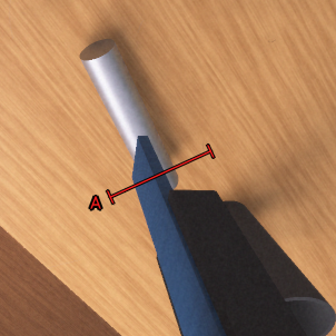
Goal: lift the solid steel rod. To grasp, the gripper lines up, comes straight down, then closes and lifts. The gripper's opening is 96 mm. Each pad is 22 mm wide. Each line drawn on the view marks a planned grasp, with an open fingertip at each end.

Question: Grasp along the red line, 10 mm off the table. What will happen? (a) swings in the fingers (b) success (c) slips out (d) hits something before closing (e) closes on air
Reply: a
